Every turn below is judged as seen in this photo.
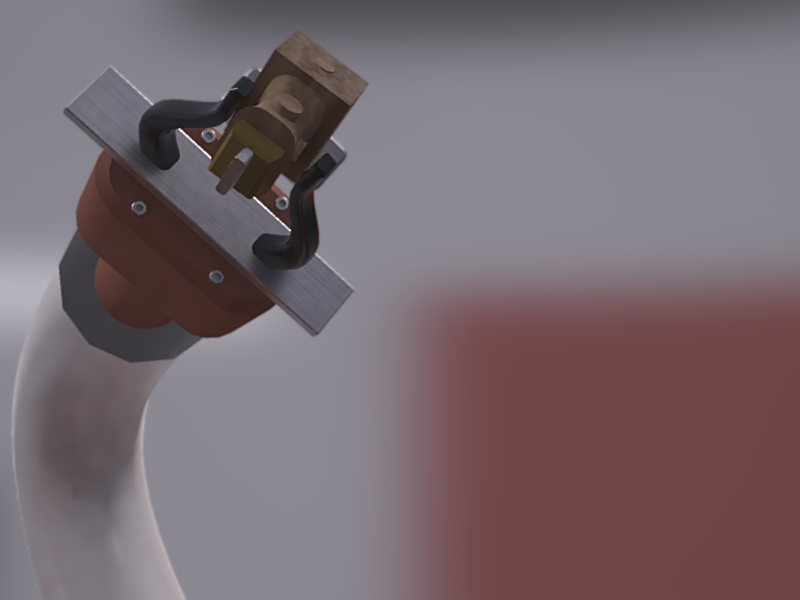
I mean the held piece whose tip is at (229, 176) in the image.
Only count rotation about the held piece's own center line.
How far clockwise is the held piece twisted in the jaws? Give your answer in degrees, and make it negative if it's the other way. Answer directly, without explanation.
-8
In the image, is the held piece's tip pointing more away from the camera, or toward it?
toward
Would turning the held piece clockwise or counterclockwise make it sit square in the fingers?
clockwise
